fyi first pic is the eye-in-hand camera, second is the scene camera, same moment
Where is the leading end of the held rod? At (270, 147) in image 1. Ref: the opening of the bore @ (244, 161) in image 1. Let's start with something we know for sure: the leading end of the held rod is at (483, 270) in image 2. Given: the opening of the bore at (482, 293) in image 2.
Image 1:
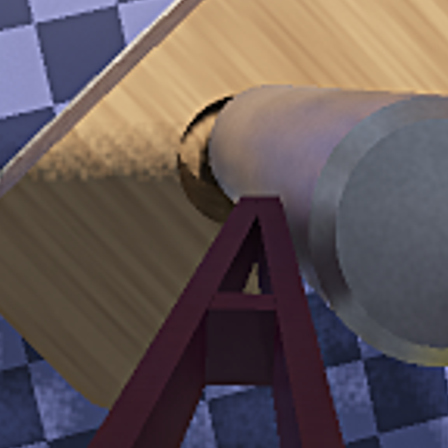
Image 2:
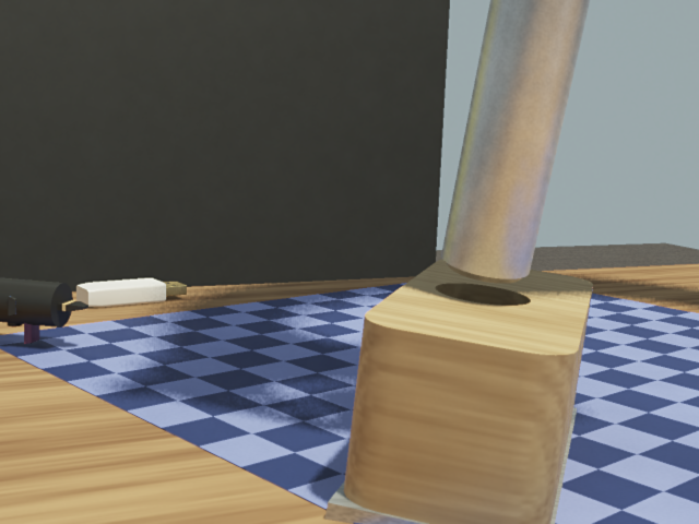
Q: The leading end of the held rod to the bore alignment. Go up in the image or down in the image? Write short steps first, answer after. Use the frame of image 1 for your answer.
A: Leading end at (270, 147), bore at (244, 161)
Gap along the axis ≈ 7.5 mm
Pushed straight in, it lands at (266, 139)
Its miss has a component of 21.3 px up in the image
Scale that way ≈ 5.13 px/mm
Offset = 21.3 / 5.13 = 4.2 mm
So: Down
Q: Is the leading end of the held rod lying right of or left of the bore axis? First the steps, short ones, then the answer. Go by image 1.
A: Leading end at (270, 147), bore at (244, 161)
Gap along the axis ≈ 7.5 mm
Pushed straight in, it lands at (266, 139)
Its miss has a component of 21.5 px right
Scale that way ≈ 5.12 px/mm
Offset = 21.5 / 5.12 = 4.2 mm
So: Right
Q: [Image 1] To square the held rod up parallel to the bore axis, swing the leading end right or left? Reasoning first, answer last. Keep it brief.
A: Leading end at (270, 147)
50 mm back along its center line: (317, 170)
If it were straight, that would be at (307, 219)
The difference has a component of 10.9 px right
At about 6.93 px/mm, that's 10.9 / 6.93 = 1.6 mm
Its rear end leans asin(1.6 / 50) = 2° that way, so its leading end points left
So: Right
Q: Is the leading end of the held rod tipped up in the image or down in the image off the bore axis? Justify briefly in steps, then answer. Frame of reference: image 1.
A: Leading end at (270, 147)
50 mm back along its center line: (317, 170)
If it were straight, that would be at (307, 219)
The difference has a component of 48.2 px up in the image
At about 6.96 px/mm, that's 48.2 / 6.96 = 6.9 mm
Its rear end leans asin(6.9 / 50) = 8° that way, so its leading end points down in the image
So: Down
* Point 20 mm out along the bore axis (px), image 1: (254, 186)
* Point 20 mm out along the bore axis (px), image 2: (492, 222)
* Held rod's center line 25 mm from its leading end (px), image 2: (502, 179)
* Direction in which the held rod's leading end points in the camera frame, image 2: [-0.15, 0.94, 0.31]
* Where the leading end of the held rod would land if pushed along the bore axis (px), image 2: (479, 297)
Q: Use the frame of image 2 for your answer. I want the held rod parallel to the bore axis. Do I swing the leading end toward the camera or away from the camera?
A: Toward
